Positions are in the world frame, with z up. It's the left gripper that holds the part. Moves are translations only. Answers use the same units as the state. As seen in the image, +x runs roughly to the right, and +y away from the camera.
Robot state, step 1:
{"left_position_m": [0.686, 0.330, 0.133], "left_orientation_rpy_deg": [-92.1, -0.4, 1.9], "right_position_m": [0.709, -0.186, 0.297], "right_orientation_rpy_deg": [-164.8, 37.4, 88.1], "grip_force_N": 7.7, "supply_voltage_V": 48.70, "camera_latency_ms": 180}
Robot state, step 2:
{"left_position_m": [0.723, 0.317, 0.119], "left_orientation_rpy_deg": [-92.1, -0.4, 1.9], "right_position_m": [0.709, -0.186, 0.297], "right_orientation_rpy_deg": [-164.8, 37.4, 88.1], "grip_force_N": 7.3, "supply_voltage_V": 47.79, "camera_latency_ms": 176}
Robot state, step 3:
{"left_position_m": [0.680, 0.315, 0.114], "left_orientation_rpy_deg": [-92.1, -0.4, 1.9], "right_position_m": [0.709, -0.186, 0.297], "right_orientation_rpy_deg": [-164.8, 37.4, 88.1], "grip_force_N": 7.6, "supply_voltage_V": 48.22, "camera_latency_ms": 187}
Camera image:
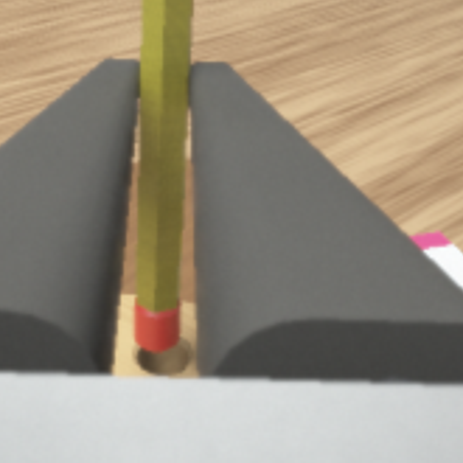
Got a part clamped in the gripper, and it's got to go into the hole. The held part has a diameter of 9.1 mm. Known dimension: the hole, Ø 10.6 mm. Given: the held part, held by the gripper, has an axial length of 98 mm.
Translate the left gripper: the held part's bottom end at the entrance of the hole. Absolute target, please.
[0.681, 0.319, 0.107]

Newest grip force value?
7.6 N

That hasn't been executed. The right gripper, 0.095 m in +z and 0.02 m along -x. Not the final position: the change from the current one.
[-0.020, 0.000, 0.095]
